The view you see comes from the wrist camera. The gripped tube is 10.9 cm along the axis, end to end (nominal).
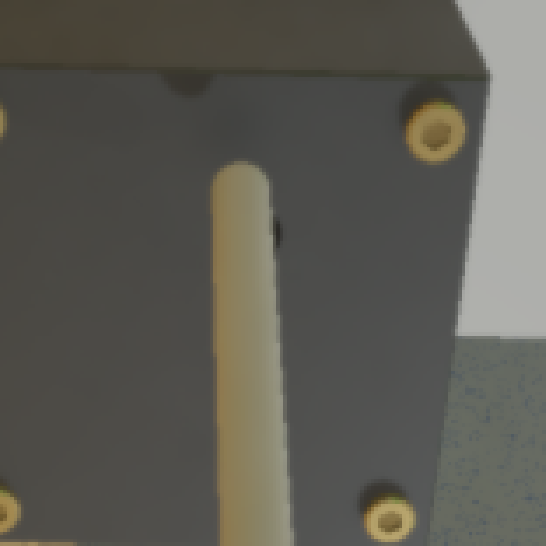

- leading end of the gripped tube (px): (240, 189)
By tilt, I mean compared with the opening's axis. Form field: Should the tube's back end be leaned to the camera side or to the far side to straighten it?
The back end should be leaned 11.2° to the camera side.
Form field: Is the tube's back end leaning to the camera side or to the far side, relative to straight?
The back end leans 11.2° to the far side.
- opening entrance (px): (253, 234)
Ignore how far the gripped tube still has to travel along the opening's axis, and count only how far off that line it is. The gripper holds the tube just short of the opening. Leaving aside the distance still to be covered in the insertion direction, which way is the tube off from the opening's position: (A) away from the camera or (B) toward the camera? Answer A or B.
B
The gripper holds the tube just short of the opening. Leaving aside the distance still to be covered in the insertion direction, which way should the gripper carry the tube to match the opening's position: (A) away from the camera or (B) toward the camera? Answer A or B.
A
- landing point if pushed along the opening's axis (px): (238, 162)
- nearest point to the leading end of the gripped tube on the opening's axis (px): (255, 263)
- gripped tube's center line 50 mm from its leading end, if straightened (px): (255, 397)
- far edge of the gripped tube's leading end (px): (242, 215)
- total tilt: 11.3°
